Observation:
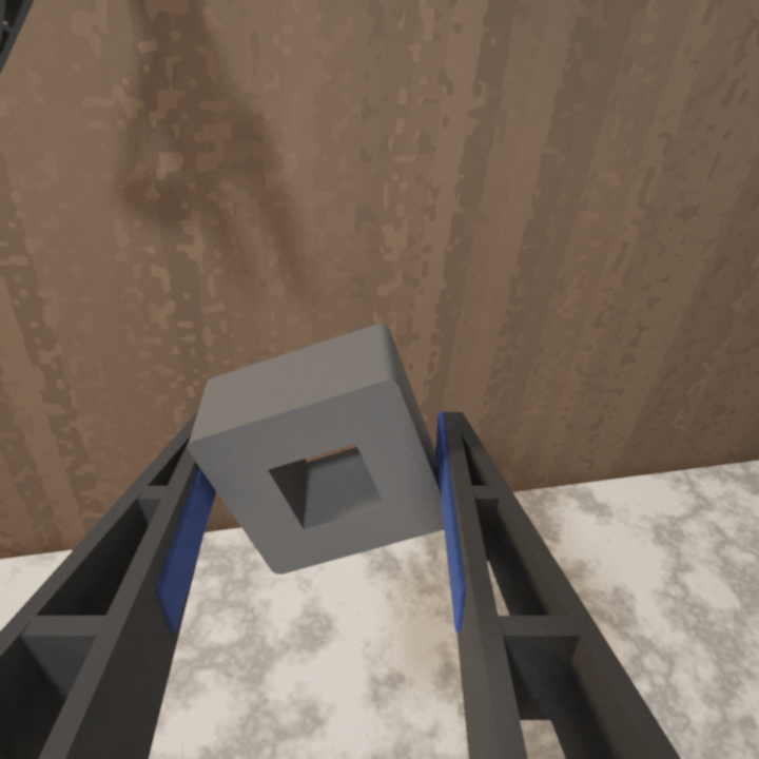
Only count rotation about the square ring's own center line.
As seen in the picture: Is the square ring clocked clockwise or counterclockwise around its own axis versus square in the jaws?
Counterclockwise
